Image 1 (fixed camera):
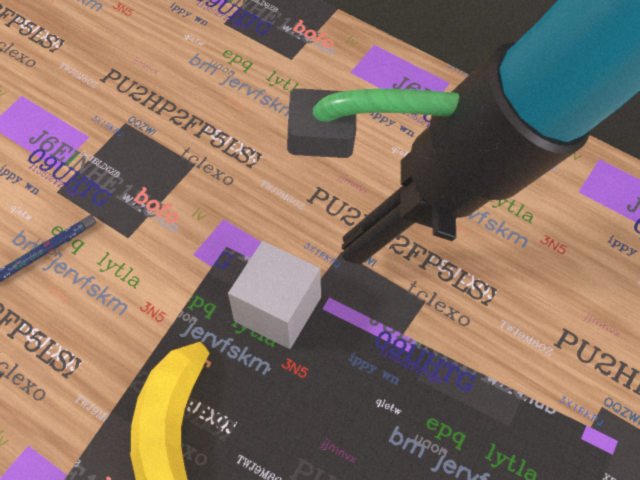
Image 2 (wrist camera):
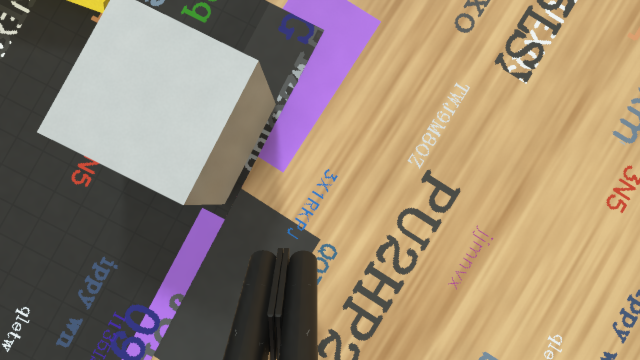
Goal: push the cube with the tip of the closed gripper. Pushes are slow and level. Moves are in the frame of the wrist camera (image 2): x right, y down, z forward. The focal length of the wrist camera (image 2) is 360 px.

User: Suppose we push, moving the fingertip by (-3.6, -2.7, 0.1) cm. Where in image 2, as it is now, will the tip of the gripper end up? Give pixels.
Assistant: (181, 190)

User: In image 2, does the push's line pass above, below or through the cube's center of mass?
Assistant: Below it

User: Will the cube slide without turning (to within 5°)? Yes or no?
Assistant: No
